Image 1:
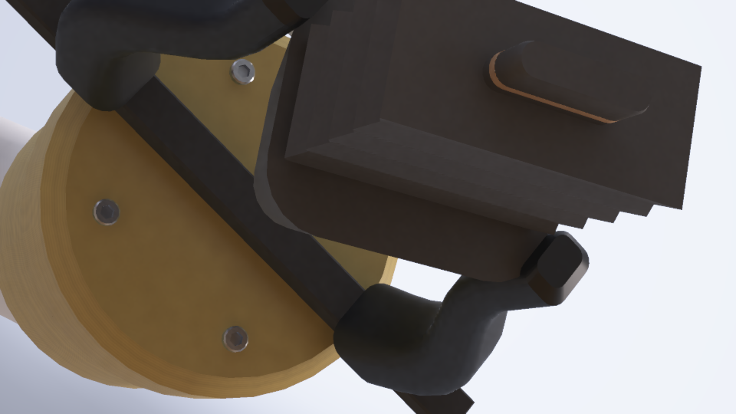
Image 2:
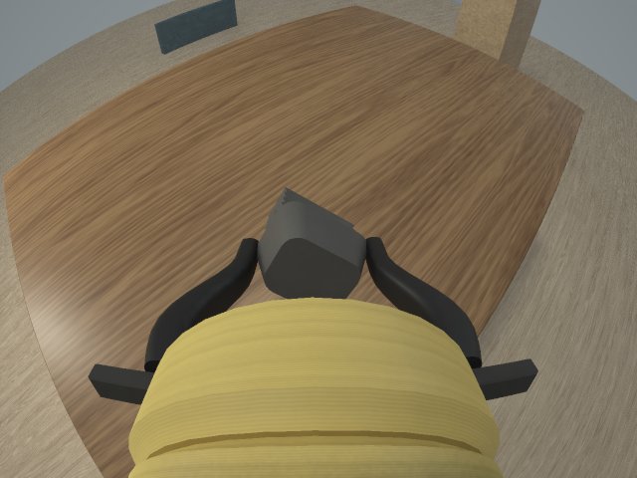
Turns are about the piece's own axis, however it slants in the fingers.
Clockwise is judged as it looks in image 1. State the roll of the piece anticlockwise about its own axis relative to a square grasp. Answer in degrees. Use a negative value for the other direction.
31

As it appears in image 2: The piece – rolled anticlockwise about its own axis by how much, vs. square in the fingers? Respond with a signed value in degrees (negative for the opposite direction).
-31

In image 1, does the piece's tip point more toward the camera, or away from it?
Toward

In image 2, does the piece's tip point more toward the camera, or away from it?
Away
